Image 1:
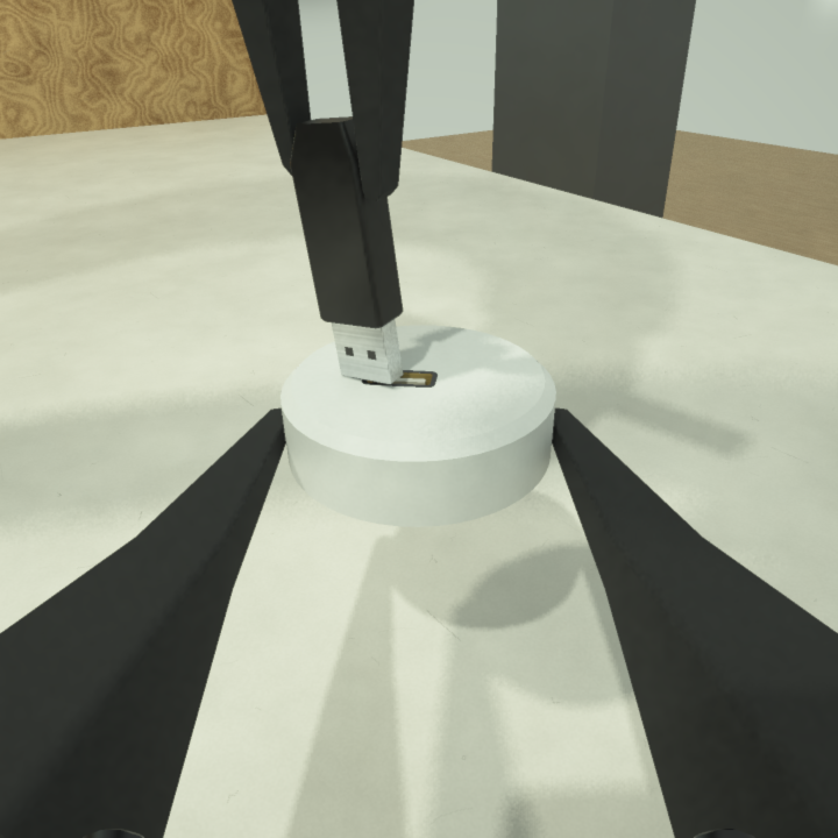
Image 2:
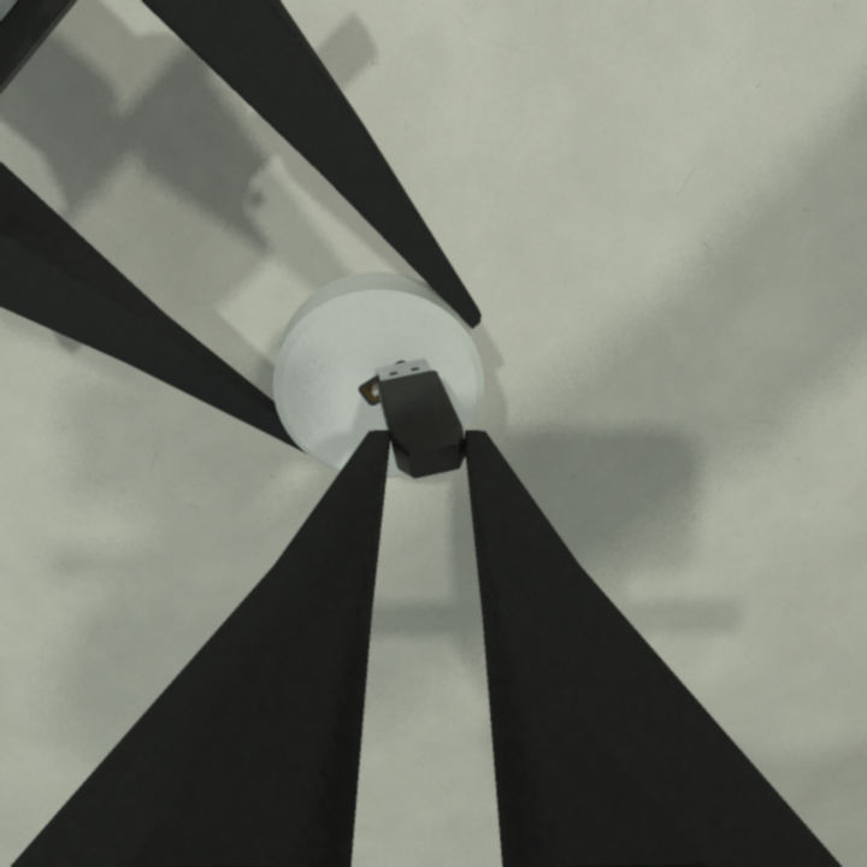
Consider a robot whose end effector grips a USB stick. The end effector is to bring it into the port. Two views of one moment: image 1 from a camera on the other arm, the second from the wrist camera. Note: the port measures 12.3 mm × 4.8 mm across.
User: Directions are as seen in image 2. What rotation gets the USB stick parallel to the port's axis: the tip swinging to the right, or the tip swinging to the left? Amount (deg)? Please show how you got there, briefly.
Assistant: Tip at (402, 370)
30 mm back along its center line: (421, 424)
If it were straight, that would be at (408, 431)
The difference has a component of 13.8 px to the right
At about 4.72 px/mm, that's 13.8 / 4.72 = 2.9 mm
Its rear end leans asin(2.9 / 30) = 6° that way, so its tip points to the left
Final answer: right, 6°

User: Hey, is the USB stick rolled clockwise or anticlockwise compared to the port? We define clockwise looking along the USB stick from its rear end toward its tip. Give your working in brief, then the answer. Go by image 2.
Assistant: Across its tip, its midline runs from (378, 375) to (426, 366)
Matched to the port, that would run from (382, 384) to (422, 357)
So it's rolled about 25° clockwise
Final answer: clockwise

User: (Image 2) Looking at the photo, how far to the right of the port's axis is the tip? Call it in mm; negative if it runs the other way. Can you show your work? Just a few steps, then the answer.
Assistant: Tip at (402, 370), port at (387, 383)
Gap along the axis ≈ 0.8 mm
Pushed straight in, it lands at (402, 369)
Its miss has a component of 16.2 px to the right
Scale that way ≈ 4.02 px/mm
Offset = 16.2 / 4.02 = 4.0 mm
Final answer: 4.0

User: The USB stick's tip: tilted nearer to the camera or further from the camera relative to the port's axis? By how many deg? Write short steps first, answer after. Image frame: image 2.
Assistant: Tip at (402, 370)
30 mm back along its center line: (421, 424)
If it were straight, that would be at (408, 431)
The difference has a component of 5.2 px nearer to the camera
At about 4.1 px/mm, that's 5.2 / 4.1 = 1.3 mm
Its rear end leans asin(1.3 / 30) = 2° that way, so its tip points further from the camera
Final answer: further, 2°

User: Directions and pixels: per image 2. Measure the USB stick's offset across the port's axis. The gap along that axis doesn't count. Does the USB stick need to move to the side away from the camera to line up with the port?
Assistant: Yes

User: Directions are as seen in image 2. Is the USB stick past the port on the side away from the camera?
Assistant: No

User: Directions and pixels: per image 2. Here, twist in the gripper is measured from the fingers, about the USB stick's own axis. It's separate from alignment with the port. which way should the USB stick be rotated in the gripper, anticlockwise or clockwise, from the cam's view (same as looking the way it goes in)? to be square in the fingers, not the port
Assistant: clockwise

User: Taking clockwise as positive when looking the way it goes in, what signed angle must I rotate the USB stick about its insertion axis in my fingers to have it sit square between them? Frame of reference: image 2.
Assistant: 9°
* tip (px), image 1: (372, 375)
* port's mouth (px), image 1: (399, 378)
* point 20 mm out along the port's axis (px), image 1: (396, 279)
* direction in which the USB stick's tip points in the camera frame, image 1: [0.12, 0.87, 0.48]
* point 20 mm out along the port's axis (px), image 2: (389, 422)
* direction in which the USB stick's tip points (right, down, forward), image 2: [-0.17, -0.45, 0.87]
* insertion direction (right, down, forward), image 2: [-0.08, -0.50, 0.86]
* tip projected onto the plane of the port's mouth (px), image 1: (372, 379)
